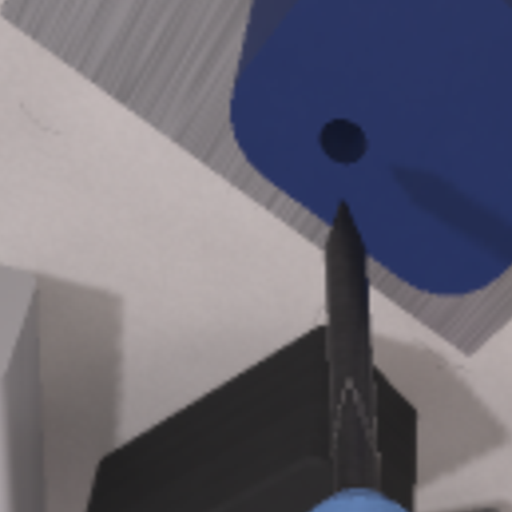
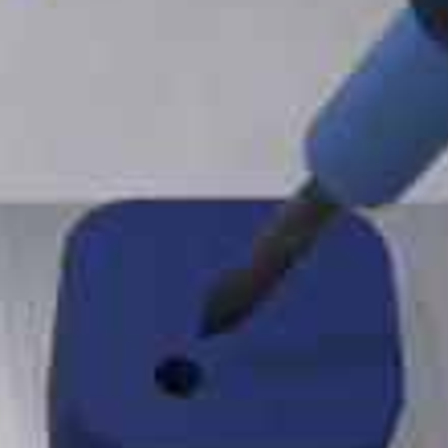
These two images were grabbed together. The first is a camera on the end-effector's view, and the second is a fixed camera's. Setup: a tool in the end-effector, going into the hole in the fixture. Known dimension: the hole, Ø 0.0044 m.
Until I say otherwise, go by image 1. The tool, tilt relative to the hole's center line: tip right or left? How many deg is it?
left, 6°
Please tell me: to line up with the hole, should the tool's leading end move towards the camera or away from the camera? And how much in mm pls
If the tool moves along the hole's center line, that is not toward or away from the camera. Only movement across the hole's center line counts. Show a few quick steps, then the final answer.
Image 1: tip at [342, 202], hole at [343, 141]
Image 2: tip at [201, 335], hole at [179, 376]
Let g be the gap along the axis, d the offset away from image 1's camera, and s the offset to the right in image 1
s ≈ 0.5 mm
In image 1 it looks 5.0 mm out along the axis: 0.49 g + 0.87 d = 5.0
In image 2 it looks 3.9 mm out along the axis: 0.53 g - 0.61 d + 0.59 s = 3.9
Solving: g = 8.1 mm, d = 1.2 mm
Final answer: towards, 1.2 mm
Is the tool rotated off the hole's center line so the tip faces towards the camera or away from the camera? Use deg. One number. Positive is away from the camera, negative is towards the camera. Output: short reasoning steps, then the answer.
If it were straight, the tool would be seen about 32° from end-on
It's seen about 46° from end-on
Its rear end leans 46 - 32 = 14° away from the camera, so its tip points towards the camera
Final answer: -14
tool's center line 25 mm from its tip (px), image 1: [354, 433]
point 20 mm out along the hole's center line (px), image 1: [330, 267]
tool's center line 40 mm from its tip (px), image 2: [393, 116]
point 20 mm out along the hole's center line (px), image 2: [206, 251]
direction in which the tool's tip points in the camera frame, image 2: [-0.18, 0.32, 0.93]
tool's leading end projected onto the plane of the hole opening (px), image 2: [191, 383]
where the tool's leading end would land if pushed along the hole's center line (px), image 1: [347, 154]
